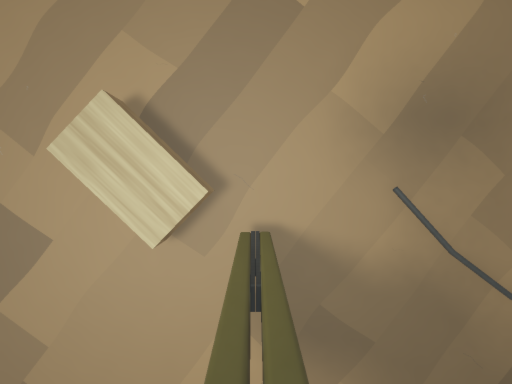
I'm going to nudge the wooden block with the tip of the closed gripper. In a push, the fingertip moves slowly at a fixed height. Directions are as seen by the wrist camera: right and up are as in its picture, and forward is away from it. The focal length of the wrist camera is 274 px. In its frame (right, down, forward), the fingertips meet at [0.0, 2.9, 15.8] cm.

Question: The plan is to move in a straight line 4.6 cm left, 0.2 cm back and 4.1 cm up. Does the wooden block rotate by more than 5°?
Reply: Yes.

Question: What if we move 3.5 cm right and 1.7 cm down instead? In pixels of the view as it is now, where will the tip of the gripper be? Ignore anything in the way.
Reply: [316, 271]

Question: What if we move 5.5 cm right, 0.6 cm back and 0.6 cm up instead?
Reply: [353, 233]
